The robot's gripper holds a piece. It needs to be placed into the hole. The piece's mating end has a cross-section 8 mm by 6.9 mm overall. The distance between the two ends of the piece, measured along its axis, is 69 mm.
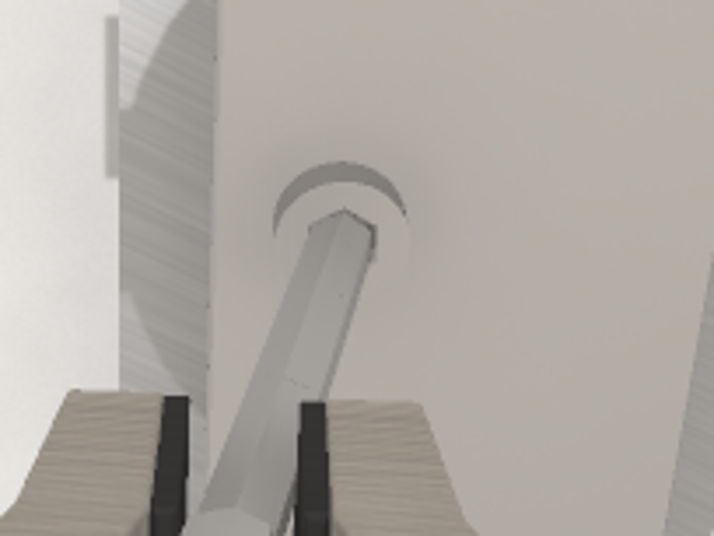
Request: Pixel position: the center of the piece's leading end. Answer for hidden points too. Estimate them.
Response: [341, 242]
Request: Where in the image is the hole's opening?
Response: [342, 244]
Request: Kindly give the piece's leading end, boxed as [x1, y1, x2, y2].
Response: [315, 216, 367, 267]
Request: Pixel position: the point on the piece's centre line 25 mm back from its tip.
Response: [305, 343]
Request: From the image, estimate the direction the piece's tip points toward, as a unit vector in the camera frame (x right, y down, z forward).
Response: [0.16, -0.43, 0.89]
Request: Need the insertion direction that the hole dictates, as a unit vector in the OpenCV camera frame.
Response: [-0.04, -0.44, 0.90]
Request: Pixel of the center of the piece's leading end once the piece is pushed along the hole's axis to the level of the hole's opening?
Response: [341, 239]
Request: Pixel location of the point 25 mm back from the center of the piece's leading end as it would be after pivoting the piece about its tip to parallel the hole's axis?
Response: [356, 347]
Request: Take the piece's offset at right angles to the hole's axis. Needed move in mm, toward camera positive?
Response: -0.7 mm
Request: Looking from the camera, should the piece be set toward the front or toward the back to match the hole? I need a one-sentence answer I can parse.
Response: It should be set toward the back.
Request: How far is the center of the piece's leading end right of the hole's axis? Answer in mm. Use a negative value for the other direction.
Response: -0.1
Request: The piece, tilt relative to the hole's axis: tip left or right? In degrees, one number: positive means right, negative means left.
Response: 12
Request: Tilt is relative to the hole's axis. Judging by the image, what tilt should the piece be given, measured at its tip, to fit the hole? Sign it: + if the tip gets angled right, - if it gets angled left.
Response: -12°
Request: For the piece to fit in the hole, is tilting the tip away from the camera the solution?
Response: No
